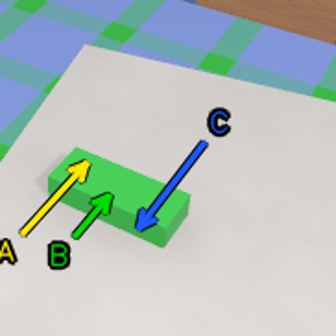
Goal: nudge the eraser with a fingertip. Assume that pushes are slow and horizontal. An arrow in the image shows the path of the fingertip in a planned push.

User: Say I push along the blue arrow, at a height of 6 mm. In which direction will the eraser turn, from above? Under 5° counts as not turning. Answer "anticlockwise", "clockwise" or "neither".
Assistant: clockwise

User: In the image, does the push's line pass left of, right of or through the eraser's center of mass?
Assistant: Right of it

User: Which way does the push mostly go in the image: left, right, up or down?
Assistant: down
